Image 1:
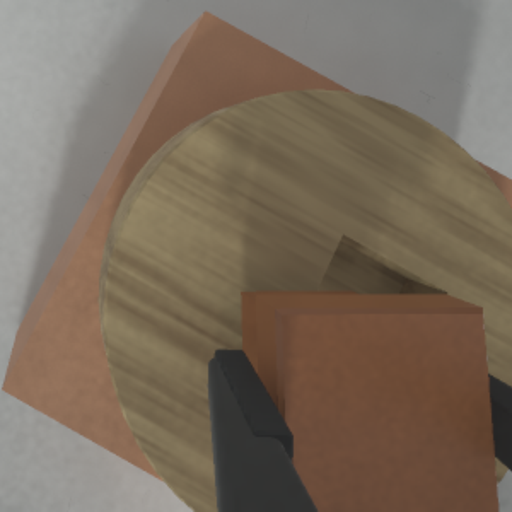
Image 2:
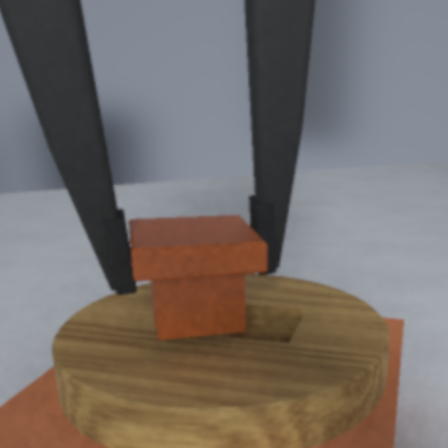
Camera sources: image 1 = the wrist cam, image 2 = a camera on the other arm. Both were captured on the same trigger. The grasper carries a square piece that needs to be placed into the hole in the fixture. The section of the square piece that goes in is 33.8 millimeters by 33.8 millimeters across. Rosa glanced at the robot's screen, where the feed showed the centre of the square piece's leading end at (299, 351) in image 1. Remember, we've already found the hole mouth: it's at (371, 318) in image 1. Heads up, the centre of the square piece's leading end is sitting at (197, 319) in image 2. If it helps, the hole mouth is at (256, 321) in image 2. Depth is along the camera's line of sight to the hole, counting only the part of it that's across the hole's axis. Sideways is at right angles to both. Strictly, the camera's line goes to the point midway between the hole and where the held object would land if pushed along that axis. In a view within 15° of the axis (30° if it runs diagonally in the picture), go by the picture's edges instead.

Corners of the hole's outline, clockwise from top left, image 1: (343, 234), (448, 292), (400, 405), (291, 344)
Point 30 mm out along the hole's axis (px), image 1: (450, 360)
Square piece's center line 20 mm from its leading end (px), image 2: (195, 273)
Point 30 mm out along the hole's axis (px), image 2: (255, 256)
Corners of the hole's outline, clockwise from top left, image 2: (229, 302), (306, 309), (288, 343), (200, 334)
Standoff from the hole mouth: 7 mm
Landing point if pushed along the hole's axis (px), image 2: (198, 333)
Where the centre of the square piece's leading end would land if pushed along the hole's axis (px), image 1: (288, 342)
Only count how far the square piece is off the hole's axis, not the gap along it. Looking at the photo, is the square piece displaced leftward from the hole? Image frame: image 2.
Yes
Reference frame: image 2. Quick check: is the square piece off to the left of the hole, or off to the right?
It's off to the left.
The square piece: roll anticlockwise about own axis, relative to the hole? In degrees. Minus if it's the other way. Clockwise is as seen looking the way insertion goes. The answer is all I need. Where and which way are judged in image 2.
28.4
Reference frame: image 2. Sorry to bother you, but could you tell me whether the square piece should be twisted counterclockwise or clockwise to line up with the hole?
Clockwise
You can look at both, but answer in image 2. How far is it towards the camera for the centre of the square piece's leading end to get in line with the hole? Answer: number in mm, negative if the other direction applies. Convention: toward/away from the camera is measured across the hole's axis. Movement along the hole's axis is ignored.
-11
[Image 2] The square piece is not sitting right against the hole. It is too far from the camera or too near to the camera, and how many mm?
Too near to the camera, by 11 mm.
